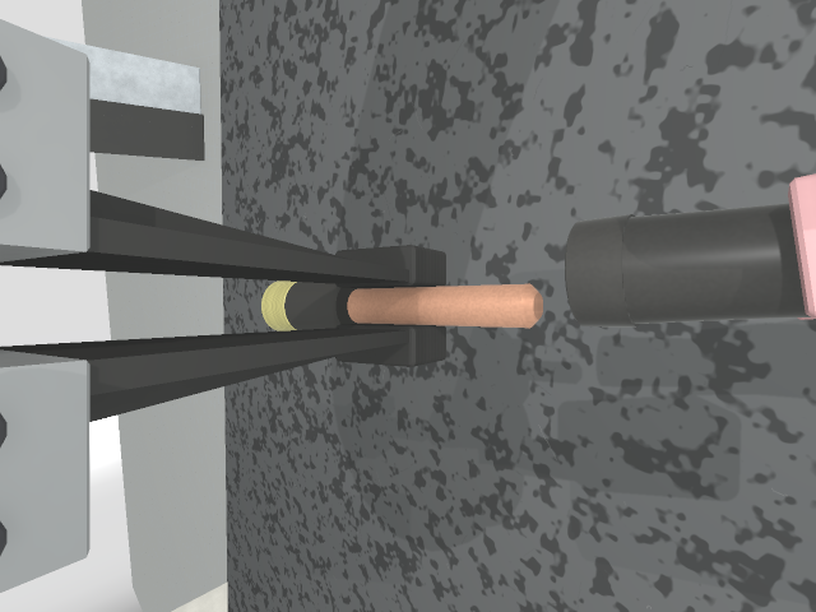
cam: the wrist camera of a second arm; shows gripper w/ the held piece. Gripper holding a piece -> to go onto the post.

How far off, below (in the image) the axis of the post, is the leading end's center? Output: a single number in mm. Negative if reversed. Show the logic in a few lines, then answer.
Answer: Leading end at (581,274), post at (538,305)
Gap along the axis ≈ 8.4 mm
Pushed straight on, it lands at (535,275)
Its miss has a component of 30.2 px toward the top of the picture
Scale that way ≈ 5.4 px/mm
Offset = 30.2 / 5.4 = 5.6 mm
Answer: -5.6
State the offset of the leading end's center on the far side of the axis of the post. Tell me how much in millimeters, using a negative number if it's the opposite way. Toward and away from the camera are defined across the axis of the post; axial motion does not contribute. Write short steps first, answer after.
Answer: Leading end at (581,274), post at (538,305)
Gap along the axis ≈ 8.4 mm
Pushed straight on, it lands at (535,275)
Its miss has a component of 3.1 px to the near side
Scale that way ≈ 2.04 px/mm
Offset = 3.1 / 2.04 = 1.5 mm
Answer: -1.5
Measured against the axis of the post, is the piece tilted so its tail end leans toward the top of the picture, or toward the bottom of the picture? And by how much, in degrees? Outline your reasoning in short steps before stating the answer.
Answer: Leading end at (581,274)
20 mm back along its center line: (719,265)
If it were straight, that would be at (719,268)
The difference has a component of 3.4 px toward the top of the picture
At about 6.76 px/mm, that's 3.4 / 6.76 = 0.5 mm
Its tail end leans asin(0.5 / 20) = 1° that way, so its leading end points toward the bottom of the picture
Answer: Up, 1 degree
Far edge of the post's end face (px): (543,305)
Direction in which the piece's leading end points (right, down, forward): [-0.80, 0.02, 0.60]
